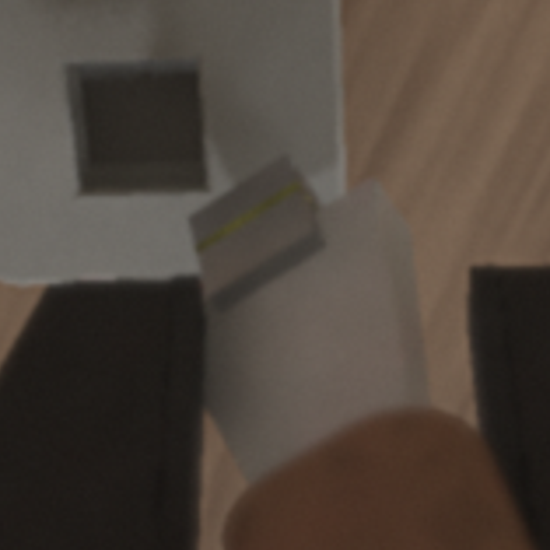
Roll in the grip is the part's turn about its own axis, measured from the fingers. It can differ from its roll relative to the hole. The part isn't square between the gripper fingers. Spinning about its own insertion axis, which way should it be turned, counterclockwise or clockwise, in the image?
clockwise

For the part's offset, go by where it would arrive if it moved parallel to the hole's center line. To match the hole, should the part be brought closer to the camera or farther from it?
Closer

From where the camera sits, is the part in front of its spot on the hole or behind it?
behind

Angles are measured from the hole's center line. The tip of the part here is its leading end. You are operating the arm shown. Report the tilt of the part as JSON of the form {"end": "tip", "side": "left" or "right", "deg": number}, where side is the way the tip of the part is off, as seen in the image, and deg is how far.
{"end": "tip", "side": "left", "deg": 13}

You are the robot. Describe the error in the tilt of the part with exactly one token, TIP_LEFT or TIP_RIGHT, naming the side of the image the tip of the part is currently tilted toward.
TIP_LEFT

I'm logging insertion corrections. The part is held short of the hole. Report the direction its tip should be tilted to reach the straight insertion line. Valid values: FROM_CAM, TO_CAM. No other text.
FROM_CAM

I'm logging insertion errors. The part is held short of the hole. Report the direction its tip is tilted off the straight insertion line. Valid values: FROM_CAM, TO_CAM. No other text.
TO_CAM

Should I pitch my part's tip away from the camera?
Yes.

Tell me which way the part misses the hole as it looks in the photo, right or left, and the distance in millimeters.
Right, 8 millimeters

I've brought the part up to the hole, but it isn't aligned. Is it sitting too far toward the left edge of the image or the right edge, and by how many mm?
The right edge, 8 mm

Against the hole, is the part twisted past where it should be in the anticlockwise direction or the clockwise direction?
anticlockwise

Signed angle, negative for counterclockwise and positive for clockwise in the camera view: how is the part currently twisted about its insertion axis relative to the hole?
-30°
